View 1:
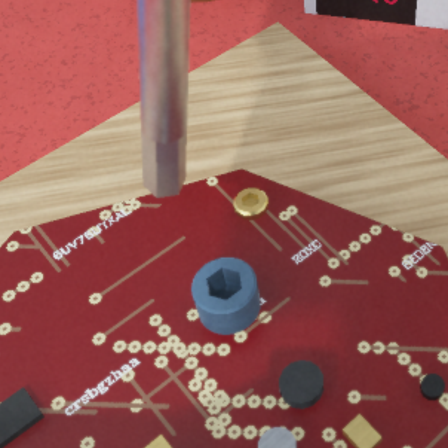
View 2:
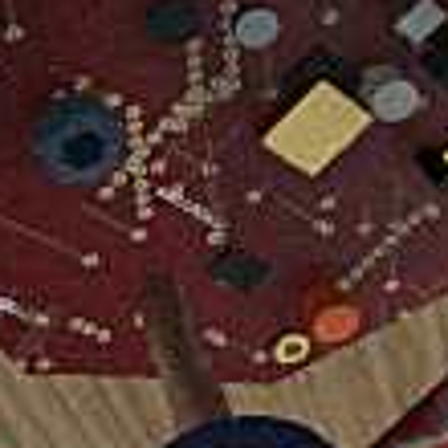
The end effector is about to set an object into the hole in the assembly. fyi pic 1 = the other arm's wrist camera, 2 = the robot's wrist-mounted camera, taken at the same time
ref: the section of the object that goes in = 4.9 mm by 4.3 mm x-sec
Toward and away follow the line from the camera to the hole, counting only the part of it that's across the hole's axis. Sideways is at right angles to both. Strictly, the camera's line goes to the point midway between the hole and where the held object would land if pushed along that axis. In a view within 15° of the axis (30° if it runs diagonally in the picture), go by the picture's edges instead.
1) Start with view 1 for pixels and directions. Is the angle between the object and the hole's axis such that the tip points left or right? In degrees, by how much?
left, 9.9°
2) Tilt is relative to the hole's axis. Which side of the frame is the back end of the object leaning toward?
Right
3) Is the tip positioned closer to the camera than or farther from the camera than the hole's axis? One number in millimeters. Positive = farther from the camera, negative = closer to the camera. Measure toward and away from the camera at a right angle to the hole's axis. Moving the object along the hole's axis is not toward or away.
-1
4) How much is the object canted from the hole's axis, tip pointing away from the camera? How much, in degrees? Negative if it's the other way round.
-0.3
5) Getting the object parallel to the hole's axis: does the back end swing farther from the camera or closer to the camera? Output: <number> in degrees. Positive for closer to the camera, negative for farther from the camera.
0.3
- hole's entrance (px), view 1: [224, 283]
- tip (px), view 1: [164, 184]
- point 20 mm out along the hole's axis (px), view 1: [205, 205]
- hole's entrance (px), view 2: [84, 150]
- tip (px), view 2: [157, 290]
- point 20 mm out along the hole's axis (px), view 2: [119, 232]
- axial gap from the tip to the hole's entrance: 27 mm
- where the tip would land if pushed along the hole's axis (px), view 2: [104, 171]
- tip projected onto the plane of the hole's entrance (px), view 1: [197, 295]
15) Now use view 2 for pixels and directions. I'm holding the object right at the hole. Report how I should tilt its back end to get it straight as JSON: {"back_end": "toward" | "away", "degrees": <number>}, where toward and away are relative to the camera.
{"back_end": "away", "degrees": 9.7}
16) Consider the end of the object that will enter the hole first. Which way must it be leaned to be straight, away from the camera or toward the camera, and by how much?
Toward the camera, 9.7°
